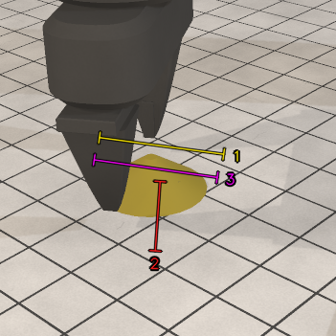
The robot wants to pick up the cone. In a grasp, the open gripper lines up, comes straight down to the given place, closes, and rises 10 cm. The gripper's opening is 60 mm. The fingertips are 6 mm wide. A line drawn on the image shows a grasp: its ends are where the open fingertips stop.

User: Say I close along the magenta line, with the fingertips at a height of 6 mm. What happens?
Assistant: It slips out of the fingers as they lift.
